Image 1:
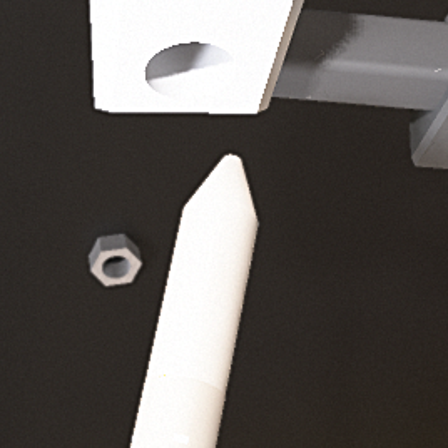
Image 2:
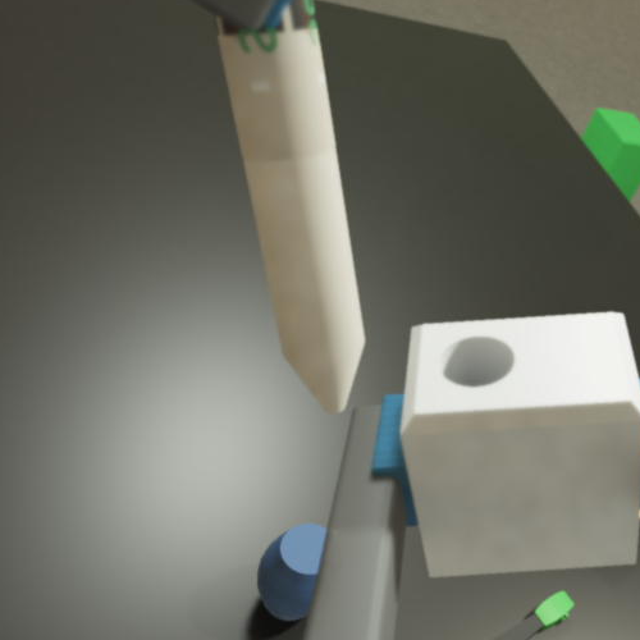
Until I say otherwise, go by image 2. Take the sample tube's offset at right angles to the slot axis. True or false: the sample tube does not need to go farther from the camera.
False

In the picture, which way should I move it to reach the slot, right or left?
right

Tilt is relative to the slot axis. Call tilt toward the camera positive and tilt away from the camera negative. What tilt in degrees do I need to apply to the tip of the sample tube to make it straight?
-14.6°

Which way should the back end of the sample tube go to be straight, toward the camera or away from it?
Toward the camera, by 14.6°.

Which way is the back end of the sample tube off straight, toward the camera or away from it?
Away from the camera, by 14.6°.
